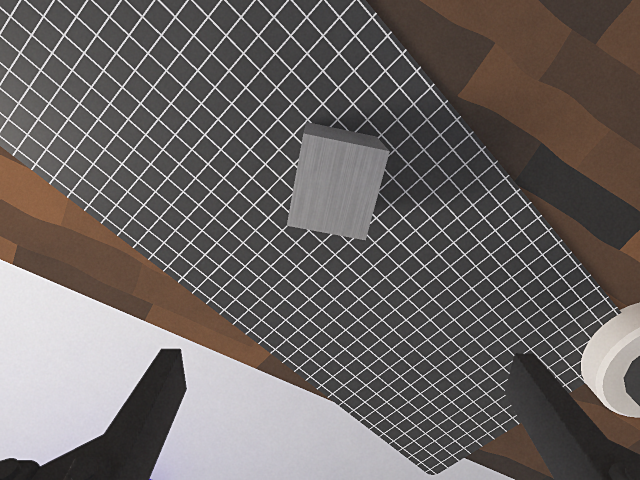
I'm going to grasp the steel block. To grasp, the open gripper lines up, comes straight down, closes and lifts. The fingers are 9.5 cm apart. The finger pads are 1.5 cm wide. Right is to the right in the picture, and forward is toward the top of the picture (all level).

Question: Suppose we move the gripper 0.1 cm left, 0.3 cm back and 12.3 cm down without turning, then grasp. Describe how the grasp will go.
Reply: It slips out as the fingers close.

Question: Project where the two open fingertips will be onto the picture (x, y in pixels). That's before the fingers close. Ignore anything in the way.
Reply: [250, 226] and [413, 229]

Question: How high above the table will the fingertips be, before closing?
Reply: 2.0 cm

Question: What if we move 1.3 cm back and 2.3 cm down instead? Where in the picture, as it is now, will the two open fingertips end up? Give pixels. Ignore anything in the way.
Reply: [209, 352] and [473, 355]

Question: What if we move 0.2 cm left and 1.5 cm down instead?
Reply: [193, 337] and [483, 341]

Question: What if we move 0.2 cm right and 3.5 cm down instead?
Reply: [219, 303] and [472, 307]

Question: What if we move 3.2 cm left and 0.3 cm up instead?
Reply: [67, 378] and [403, 382]

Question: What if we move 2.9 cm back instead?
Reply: [196, 442] and [491, 445]

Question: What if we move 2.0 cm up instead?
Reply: [158, 426] and [545, 431]

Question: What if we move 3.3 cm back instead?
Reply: [198, 450] and [490, 453]

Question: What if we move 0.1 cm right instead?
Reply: [186, 371] and [512, 375]
